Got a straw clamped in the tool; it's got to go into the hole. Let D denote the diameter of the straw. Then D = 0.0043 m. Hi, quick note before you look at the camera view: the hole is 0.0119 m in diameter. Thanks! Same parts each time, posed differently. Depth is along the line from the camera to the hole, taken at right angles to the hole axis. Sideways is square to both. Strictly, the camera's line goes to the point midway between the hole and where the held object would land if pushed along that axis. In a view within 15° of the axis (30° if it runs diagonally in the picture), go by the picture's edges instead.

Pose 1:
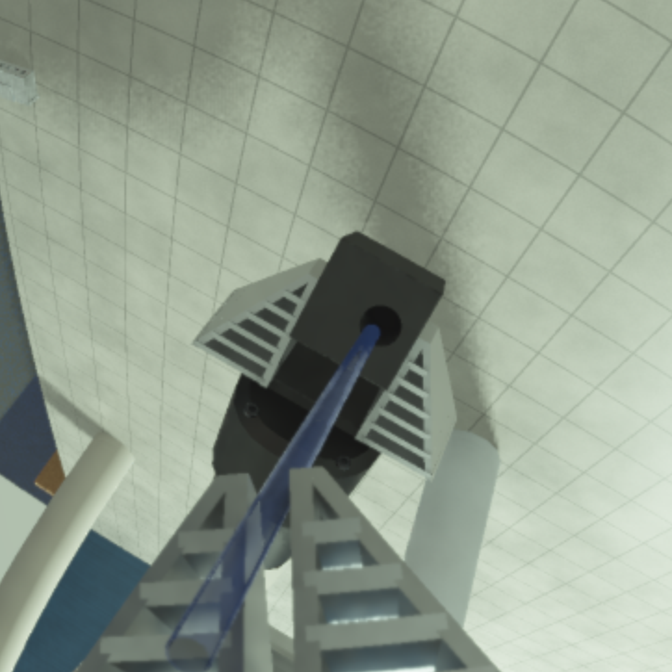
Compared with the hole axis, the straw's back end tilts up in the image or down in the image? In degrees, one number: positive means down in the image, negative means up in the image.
0
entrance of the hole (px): (380, 325)

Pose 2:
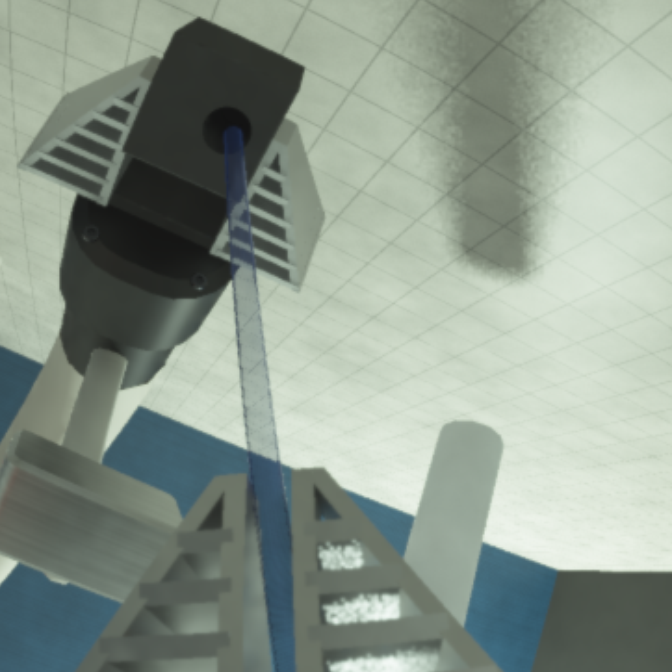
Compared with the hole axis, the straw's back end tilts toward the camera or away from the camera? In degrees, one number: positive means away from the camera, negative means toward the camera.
5
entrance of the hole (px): (226, 130)

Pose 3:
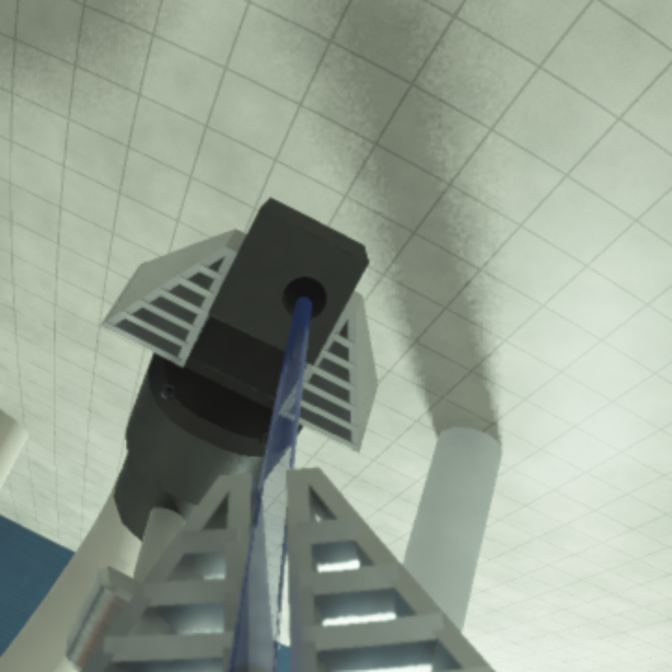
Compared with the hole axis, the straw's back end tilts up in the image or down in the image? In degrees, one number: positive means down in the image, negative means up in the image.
0
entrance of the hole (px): (304, 298)

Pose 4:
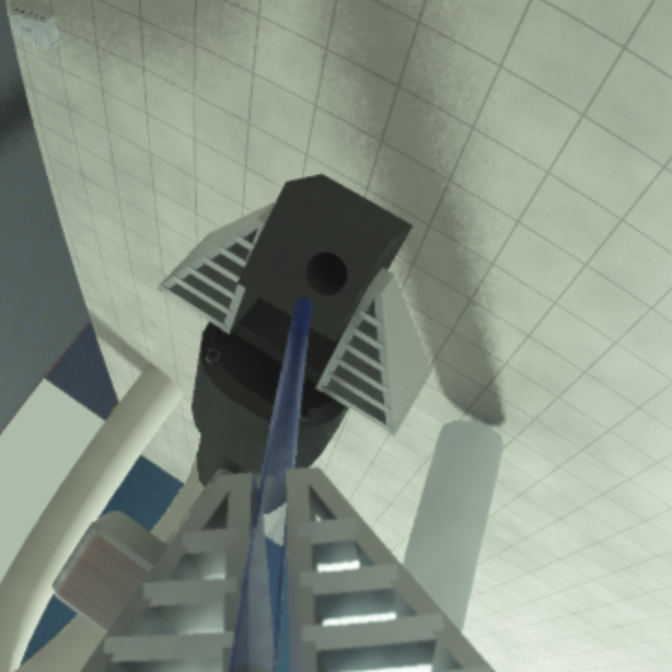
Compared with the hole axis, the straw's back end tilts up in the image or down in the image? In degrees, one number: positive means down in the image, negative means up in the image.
0
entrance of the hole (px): (326, 273)

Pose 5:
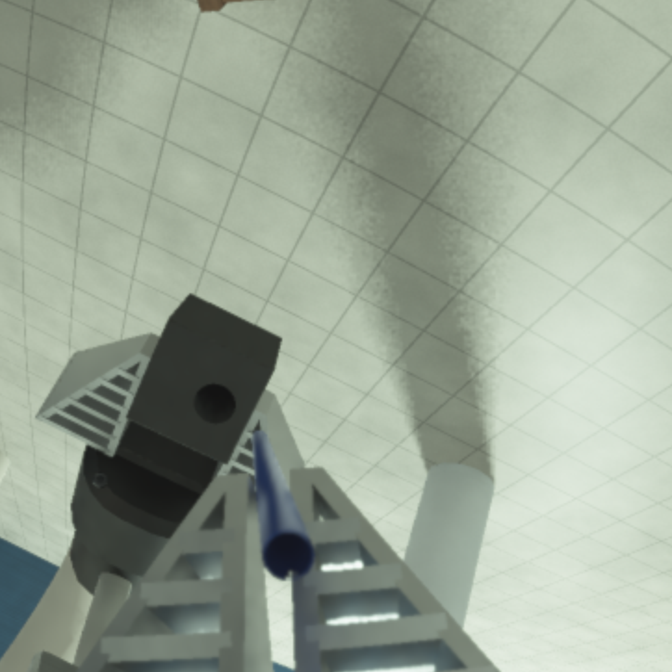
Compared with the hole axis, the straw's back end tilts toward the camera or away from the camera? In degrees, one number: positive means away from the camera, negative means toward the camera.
-20
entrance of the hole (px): (214, 403)

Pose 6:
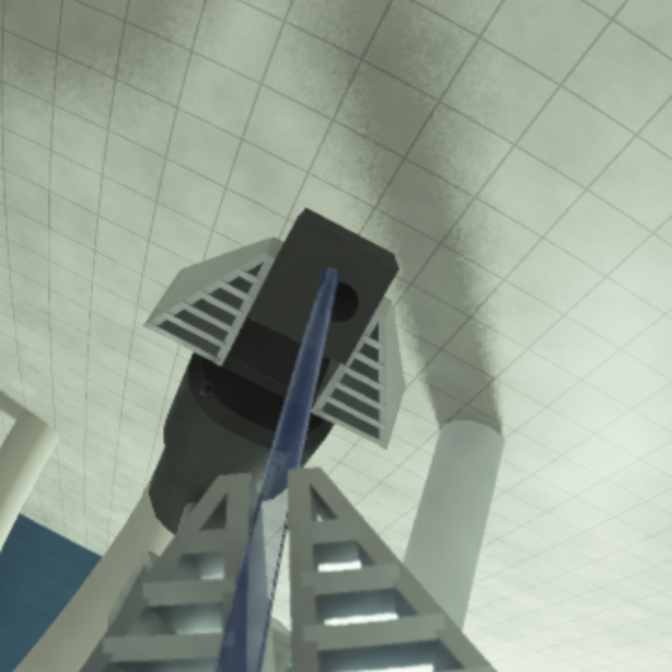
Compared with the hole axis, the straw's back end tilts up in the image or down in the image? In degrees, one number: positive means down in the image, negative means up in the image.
5
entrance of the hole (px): (338, 302)
